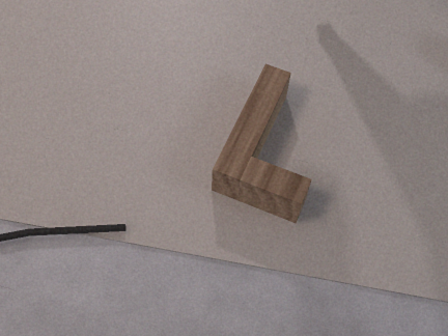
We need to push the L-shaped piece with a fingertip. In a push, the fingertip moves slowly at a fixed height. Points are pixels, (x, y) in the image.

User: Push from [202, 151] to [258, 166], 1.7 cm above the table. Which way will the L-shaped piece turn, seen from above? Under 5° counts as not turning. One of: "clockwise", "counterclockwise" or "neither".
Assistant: counterclockwise
